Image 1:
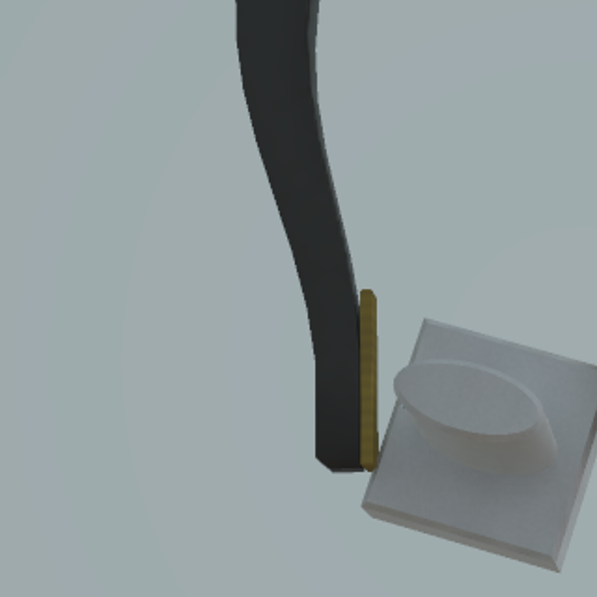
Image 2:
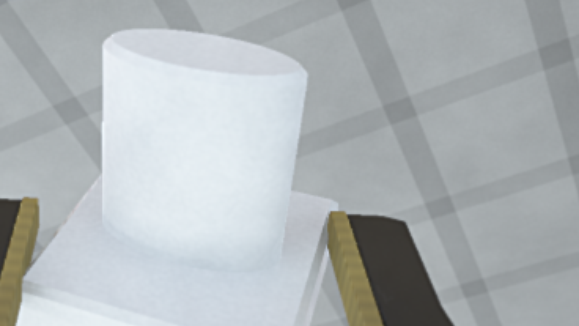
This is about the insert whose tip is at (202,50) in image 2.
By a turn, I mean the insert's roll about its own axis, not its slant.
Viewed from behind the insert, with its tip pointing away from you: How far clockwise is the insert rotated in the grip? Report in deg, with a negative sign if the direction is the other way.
-19.2

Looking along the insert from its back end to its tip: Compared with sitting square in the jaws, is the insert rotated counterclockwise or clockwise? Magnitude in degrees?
Counterclockwise, 19.2°

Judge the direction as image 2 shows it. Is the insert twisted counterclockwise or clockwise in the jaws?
Clockwise
